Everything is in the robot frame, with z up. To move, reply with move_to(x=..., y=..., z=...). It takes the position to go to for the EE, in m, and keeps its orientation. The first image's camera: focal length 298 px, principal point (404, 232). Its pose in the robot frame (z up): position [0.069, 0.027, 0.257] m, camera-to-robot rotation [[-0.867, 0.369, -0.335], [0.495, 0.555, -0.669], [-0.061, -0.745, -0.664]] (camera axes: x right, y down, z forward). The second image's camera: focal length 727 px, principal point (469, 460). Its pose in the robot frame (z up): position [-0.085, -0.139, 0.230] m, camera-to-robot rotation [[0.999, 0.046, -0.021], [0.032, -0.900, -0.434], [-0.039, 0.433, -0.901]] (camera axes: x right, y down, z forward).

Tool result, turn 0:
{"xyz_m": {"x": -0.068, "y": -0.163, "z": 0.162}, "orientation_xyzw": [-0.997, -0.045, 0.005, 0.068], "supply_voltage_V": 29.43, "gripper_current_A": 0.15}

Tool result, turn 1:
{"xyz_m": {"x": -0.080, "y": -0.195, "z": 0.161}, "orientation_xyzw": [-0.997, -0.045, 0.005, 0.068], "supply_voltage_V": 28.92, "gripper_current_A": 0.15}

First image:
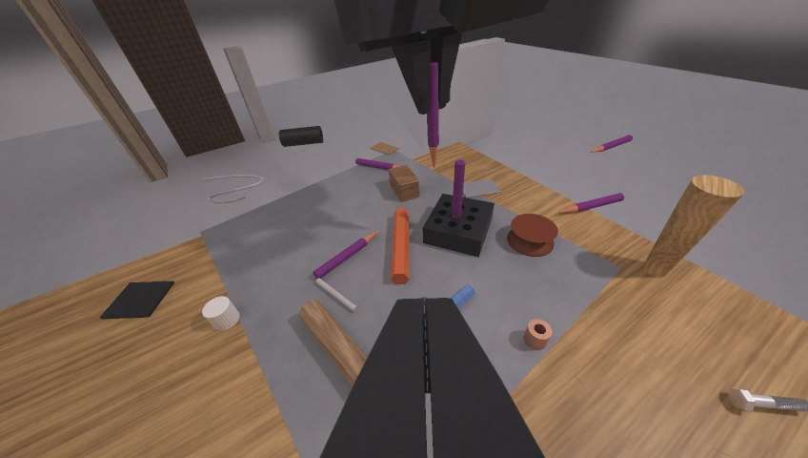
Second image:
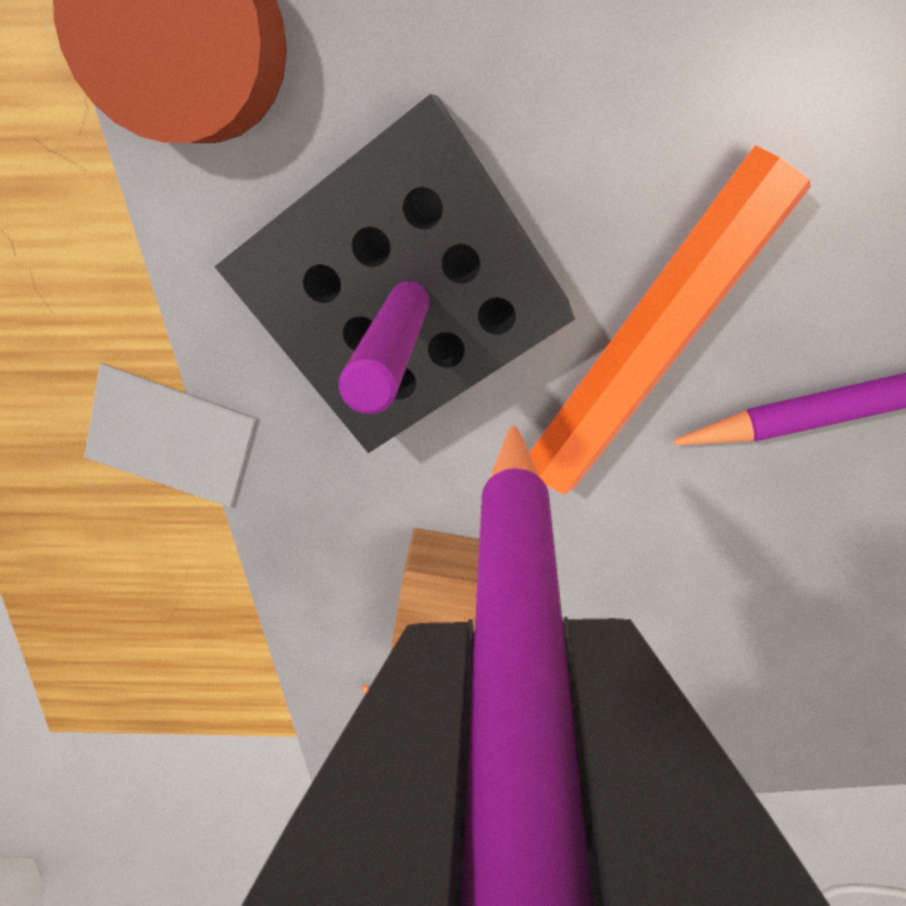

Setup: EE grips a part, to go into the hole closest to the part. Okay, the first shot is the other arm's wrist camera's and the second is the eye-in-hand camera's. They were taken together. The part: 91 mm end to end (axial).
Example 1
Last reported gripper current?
0.15 A
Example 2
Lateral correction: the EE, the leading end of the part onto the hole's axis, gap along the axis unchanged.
move_to(x=-0.084, y=-0.191, z=0.161)
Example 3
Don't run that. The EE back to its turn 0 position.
move_to(x=-0.068, y=-0.163, z=0.162)
